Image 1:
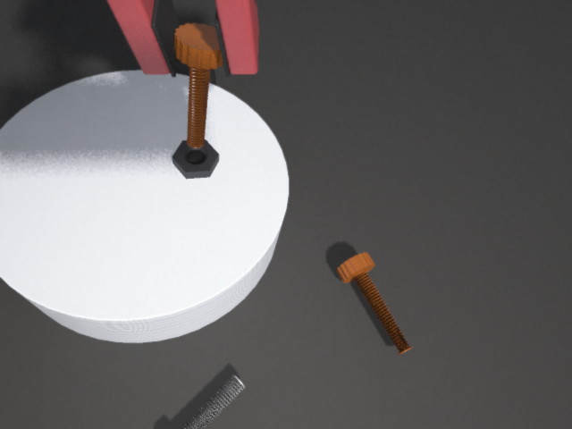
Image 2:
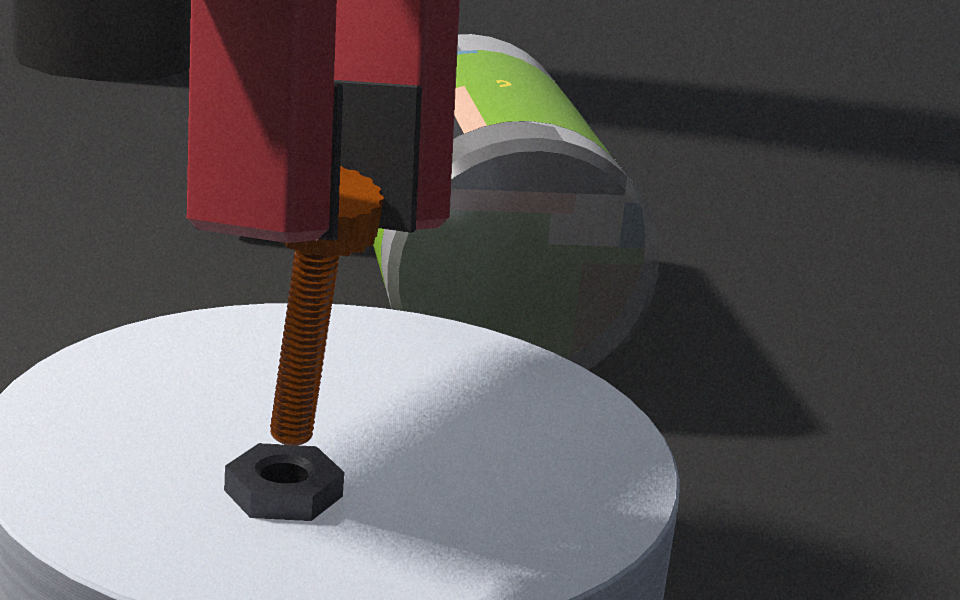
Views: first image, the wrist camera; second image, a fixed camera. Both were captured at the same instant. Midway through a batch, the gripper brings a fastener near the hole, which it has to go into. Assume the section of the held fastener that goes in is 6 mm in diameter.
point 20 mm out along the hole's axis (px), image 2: (292, 337)
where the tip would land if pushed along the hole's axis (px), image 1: (196, 153)
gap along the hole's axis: 0.0058 m
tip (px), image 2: (291, 433)
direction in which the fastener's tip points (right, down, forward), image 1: [-0.22, 0.62, 0.75]
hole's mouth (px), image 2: (284, 468)
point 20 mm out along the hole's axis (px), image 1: (192, 115)
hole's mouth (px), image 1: (195, 155)
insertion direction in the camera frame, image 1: [-0.16, 0.49, 0.86]
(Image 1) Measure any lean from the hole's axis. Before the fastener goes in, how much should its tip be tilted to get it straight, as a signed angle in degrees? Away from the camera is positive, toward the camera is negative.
+8.5°
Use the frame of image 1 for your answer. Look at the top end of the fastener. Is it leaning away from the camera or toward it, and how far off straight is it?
Away from the camera, 8.5 degrees
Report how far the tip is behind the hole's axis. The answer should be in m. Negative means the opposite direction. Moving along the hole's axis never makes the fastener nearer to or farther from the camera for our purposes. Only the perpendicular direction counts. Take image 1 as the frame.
+0.0008
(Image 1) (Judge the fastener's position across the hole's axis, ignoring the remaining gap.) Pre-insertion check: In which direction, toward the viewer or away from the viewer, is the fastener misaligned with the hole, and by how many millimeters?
Away from the viewer, 0.8 mm
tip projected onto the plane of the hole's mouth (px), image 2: (289, 471)
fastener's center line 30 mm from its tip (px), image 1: (200, 63)
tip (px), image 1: (195, 142)
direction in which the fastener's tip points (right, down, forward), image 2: [-0.18, 0.84, 0.51]
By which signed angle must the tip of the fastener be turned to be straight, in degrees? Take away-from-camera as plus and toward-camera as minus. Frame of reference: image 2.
-9.4°
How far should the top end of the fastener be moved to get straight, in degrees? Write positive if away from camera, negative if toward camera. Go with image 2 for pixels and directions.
+9.4°
